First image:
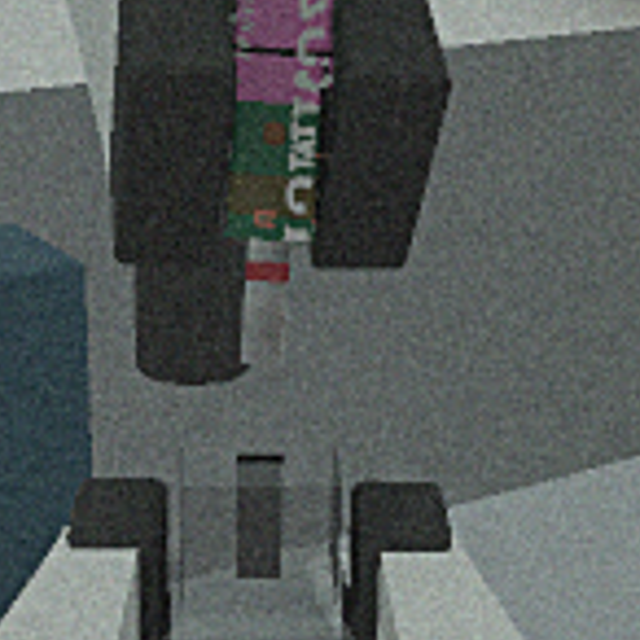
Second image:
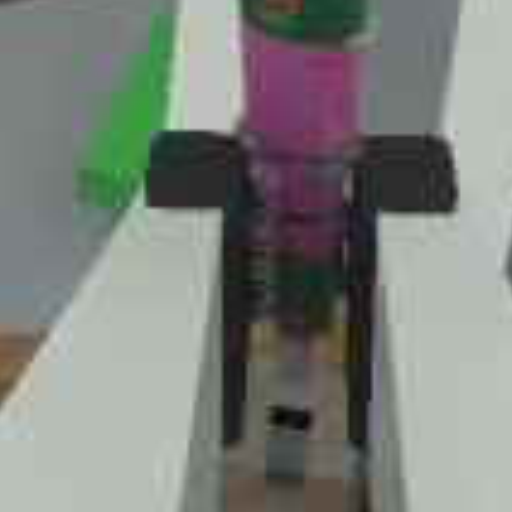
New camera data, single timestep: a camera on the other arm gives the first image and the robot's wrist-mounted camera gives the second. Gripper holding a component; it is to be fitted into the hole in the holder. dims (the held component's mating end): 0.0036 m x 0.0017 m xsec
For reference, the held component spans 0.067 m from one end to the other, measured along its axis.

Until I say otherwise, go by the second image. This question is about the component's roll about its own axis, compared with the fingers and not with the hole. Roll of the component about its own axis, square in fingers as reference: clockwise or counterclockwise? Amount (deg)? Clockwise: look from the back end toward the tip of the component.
Unclear from this view: probably between 26 degrees clockwise and 10 degrees counterclockwise. I'd look again from closer, or from another side.

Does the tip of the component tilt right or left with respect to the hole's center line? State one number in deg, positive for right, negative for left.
3

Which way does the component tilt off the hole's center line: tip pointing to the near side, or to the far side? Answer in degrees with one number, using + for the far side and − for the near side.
1

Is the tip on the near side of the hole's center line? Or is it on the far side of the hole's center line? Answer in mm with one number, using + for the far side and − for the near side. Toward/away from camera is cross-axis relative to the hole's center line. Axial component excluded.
-1

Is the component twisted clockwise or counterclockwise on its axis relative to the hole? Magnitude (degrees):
Can't tell exactly from this view: somewhere between 36 degrees clockwise and 0 degrees. I'd look again from closer, or from another side.

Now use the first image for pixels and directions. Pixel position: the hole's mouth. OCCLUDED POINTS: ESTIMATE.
(260, 458)

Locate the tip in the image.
(261, 362)

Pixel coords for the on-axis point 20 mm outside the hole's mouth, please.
(262, 238)

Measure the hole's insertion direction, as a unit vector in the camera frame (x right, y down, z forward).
[-0.01, 0.92, 0.40]

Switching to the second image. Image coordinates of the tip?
(294, 376)

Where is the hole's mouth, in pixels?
(291, 417)

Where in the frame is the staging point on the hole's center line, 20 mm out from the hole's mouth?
(305, 295)

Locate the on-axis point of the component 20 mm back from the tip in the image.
(297, 247)

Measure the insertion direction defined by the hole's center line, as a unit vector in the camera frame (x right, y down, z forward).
[-0.07, 0.66, 0.75]

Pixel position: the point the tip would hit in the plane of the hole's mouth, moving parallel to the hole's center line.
(289, 426)

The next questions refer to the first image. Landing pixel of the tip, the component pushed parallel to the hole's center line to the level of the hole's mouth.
(260, 453)
